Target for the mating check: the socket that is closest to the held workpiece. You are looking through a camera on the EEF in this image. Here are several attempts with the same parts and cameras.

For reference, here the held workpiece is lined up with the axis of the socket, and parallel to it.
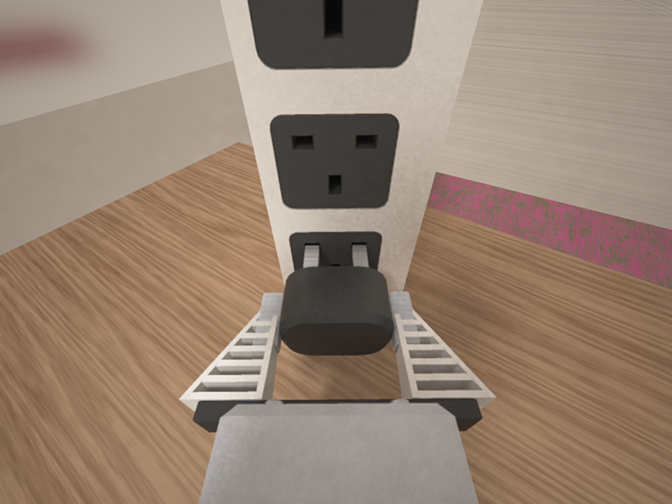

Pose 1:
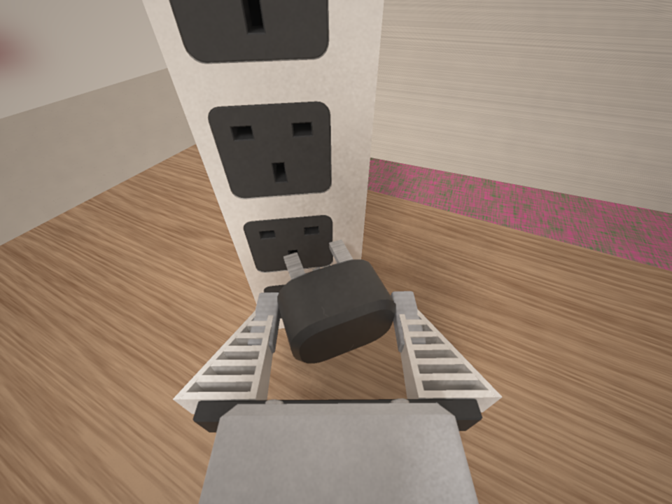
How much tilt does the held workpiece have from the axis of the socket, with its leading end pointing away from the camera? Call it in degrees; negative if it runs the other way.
0

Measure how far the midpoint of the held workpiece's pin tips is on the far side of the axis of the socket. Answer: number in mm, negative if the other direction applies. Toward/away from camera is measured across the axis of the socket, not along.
-1

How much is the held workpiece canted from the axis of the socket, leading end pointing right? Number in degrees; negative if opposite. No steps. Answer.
-14

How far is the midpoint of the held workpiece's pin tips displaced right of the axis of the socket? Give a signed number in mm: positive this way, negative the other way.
11

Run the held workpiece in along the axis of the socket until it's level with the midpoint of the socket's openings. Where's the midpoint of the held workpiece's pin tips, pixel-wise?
(313, 244)

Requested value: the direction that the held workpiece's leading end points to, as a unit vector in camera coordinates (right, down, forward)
[-0.36, -0.67, 0.65]

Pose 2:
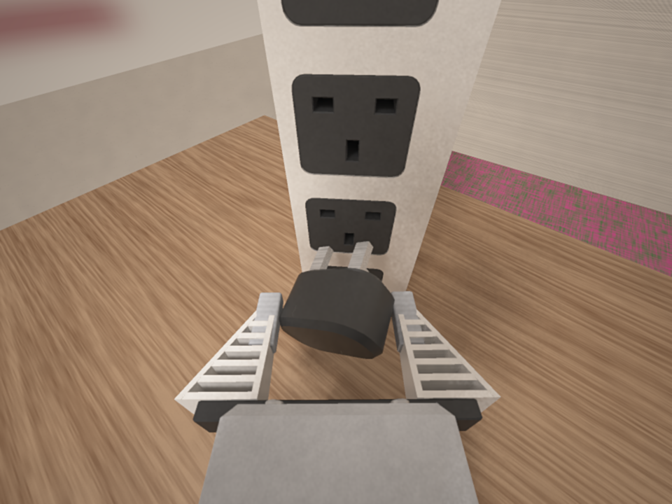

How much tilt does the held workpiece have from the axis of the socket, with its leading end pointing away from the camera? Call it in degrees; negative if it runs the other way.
-8

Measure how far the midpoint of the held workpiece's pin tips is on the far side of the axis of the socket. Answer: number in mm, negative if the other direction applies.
4

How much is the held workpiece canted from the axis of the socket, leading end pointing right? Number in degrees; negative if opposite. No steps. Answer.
13

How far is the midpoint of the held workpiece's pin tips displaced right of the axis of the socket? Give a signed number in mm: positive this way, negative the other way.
4

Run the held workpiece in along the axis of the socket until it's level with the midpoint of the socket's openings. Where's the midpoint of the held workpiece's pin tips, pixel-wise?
(356, 234)

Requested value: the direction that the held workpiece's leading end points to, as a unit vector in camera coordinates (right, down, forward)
[0.32, -0.80, 0.51]

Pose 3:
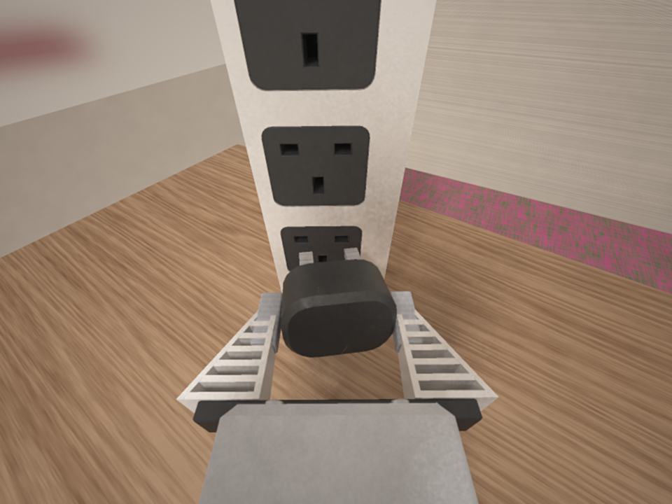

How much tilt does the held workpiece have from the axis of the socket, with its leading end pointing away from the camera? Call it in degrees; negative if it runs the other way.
15

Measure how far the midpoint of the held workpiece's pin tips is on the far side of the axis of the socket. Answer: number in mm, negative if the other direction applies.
-5

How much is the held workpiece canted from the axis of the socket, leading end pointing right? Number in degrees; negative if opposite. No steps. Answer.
-6

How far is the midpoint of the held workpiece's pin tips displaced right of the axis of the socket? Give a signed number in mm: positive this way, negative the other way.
4

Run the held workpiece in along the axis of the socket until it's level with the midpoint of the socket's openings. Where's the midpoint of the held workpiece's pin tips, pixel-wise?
(329, 246)

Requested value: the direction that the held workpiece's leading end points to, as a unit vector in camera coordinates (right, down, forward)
[-0.13, -0.50, 0.86]

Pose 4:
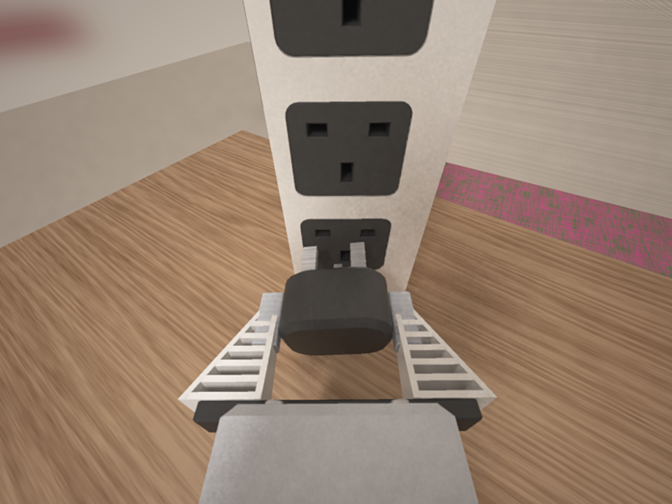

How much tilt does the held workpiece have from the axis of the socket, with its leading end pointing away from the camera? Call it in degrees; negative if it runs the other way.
-3

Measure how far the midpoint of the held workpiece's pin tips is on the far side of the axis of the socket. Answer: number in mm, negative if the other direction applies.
0

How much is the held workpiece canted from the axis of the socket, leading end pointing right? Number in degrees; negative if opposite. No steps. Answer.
1

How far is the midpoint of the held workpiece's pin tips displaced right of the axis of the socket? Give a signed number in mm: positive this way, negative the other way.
-4

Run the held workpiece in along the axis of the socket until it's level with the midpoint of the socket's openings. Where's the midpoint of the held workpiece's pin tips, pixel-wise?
(336, 247)

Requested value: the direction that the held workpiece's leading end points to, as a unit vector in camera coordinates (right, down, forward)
[0.01, -0.77, 0.64]
